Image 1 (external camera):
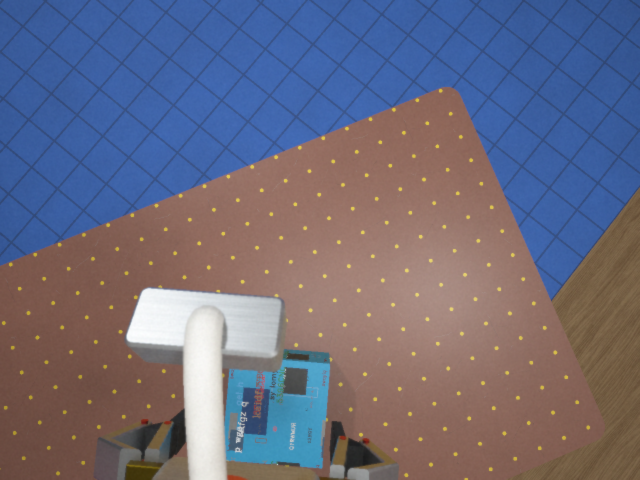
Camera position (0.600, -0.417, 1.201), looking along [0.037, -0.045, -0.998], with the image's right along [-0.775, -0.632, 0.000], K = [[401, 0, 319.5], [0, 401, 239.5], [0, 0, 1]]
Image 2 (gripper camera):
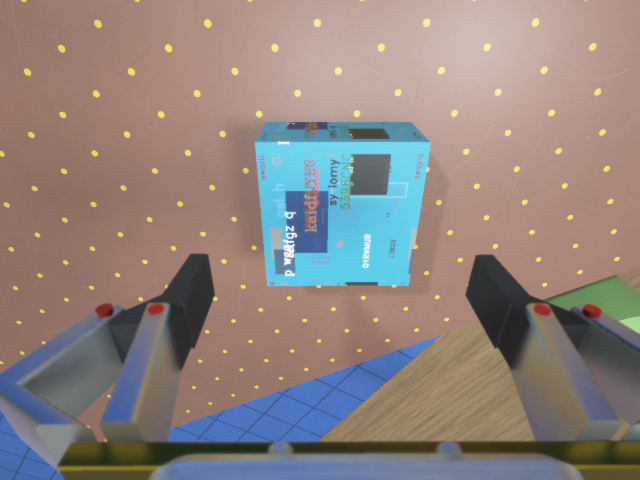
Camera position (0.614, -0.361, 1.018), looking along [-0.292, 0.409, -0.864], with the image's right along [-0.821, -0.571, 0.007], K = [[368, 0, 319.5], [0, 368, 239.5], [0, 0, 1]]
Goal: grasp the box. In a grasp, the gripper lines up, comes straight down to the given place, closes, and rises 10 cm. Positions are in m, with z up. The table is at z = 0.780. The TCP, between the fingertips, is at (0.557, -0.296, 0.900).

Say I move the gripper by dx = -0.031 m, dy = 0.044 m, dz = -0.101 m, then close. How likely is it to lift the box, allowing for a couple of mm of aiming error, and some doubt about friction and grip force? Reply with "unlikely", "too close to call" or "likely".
too close to call

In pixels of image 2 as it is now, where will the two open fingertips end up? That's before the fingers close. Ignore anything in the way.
(258, 253) and (403, 254)

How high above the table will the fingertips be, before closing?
0.019 m

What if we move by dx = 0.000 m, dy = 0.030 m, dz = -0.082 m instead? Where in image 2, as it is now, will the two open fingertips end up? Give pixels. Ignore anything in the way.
(222, 230) and (386, 230)

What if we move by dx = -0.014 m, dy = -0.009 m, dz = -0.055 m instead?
(269, 214) and (463, 214)

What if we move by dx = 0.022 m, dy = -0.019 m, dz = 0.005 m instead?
(175, 216) and (472, 217)

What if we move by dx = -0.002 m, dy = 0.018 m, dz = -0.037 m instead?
(218, 257) and (420, 258)

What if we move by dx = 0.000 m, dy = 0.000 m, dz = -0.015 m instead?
(220, 254) and (457, 255)

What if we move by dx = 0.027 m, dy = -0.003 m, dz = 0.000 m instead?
(148, 236) and (423, 236)

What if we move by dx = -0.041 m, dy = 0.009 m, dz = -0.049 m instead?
(294, 267) and (478, 268)

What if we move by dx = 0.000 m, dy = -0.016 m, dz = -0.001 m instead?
(231, 244) and (500, 245)
